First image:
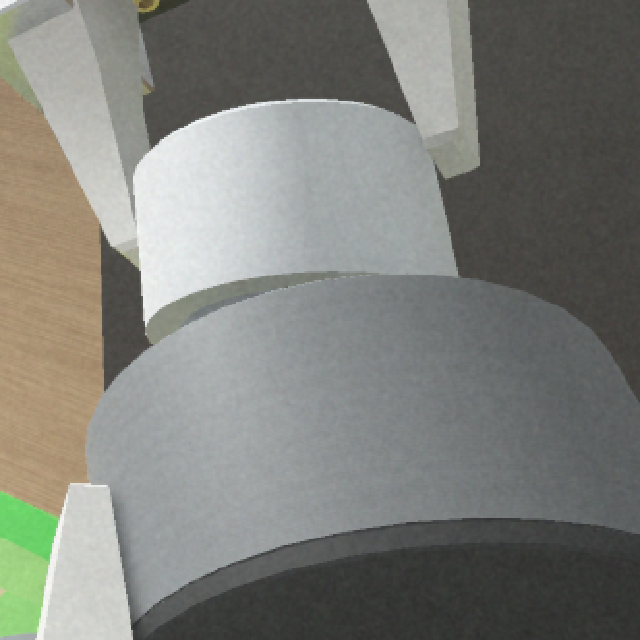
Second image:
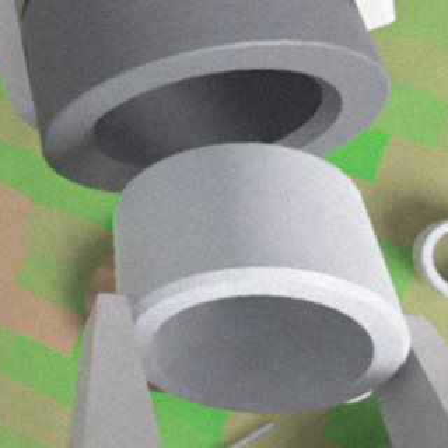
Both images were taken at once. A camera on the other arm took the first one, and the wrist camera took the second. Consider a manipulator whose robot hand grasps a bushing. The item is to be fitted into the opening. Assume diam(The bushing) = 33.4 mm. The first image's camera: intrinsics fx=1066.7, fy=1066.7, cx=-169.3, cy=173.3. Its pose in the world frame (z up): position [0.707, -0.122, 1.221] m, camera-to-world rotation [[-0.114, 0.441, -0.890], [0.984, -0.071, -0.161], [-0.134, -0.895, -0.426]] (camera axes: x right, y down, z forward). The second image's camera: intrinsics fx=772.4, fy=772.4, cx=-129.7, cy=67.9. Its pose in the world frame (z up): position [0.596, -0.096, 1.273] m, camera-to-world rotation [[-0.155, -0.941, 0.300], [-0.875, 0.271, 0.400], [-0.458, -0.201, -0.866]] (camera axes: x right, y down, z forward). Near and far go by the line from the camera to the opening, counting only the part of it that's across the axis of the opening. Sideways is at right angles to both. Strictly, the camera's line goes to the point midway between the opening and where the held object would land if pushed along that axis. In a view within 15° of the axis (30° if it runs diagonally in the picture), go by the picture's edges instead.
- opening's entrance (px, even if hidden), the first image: (335, 437)
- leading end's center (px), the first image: (297, 326)
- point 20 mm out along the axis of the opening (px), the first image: (288, 291)
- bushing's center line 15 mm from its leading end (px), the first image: (280, 207)
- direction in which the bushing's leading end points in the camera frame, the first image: [-0.06, 0.89, -0.45]
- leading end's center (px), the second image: (232, 222)
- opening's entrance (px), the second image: (205, 132)
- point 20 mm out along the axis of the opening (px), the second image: (241, 258)
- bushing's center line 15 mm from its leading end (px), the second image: (250, 313)
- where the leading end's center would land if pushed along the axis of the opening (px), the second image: (207, 132)
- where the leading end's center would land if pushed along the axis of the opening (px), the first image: (333, 437)
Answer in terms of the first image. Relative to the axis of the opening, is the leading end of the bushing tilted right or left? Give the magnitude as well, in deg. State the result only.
9 degrees left
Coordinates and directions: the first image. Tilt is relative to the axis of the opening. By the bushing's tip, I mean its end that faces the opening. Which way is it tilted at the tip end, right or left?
left
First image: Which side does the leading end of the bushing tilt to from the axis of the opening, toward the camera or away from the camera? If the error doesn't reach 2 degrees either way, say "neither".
away
